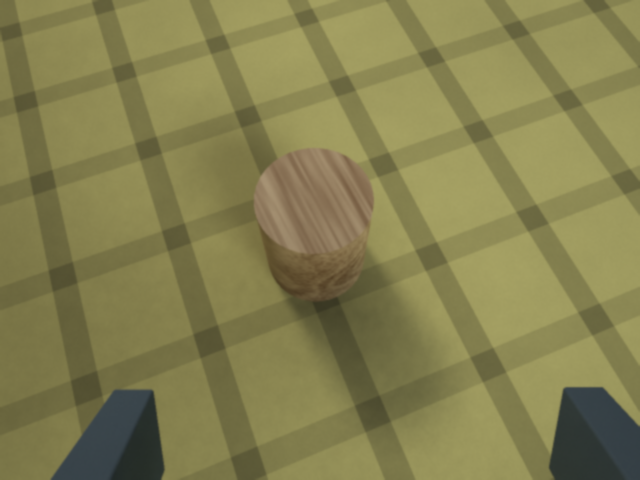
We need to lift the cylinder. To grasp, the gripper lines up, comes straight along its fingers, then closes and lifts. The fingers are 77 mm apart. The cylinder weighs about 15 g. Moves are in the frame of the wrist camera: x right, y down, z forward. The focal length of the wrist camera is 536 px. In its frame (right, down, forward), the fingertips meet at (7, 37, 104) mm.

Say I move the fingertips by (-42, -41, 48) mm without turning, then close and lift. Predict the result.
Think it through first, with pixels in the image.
Open fingertips: (62, 228) and (333, 226)
Their height above the table: 16 mm
Way in: a finger hits the cylinder at (336, 249).
Answer: A finger hits the cylinder on the way in.

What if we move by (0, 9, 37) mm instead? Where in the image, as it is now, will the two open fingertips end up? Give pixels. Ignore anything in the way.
(201, 415) and (493, 413)

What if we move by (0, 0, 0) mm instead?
(158, 431) and (554, 429)

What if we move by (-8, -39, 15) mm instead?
(145, 233) and (490, 231)

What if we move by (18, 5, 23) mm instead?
(264, 419) and (588, 417)
